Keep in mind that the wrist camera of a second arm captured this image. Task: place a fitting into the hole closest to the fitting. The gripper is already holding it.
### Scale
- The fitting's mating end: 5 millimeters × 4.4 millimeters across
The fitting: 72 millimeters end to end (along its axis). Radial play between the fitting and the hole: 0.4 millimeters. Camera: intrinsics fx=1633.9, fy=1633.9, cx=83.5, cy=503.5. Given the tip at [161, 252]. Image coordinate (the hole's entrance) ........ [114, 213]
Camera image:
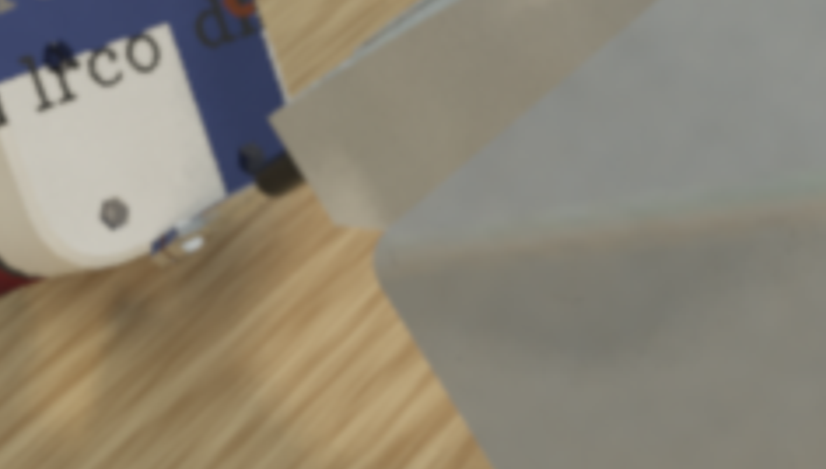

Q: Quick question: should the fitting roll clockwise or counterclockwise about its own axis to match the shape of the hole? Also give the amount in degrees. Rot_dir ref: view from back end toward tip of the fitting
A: Unclear from this view: somewhere between 16 deg clockwise and 14 deg counterclockwise. A closer look or another angle would help.
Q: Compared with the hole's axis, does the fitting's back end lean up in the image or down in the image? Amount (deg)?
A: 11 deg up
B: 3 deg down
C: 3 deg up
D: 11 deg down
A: A
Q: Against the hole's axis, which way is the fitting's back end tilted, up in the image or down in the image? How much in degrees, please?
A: up, 11 deg
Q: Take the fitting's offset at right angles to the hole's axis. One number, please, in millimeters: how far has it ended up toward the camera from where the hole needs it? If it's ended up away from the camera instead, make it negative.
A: -1.1 mm
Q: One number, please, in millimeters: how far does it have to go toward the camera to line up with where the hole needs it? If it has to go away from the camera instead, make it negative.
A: +1.1 mm
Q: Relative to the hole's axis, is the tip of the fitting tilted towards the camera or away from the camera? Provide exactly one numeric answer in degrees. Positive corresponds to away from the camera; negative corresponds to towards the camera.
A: -5
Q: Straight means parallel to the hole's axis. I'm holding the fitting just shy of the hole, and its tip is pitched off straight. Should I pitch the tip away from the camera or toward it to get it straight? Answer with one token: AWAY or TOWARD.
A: AWAY
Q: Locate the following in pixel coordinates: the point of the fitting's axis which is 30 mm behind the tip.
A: [256, 191]
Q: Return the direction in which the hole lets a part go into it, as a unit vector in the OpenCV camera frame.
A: [-0.38, -0.07, 0.92]
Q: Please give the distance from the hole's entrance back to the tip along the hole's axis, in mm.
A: 12.2 mm
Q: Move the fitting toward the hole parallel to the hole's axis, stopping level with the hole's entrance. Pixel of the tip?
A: [130, 258]
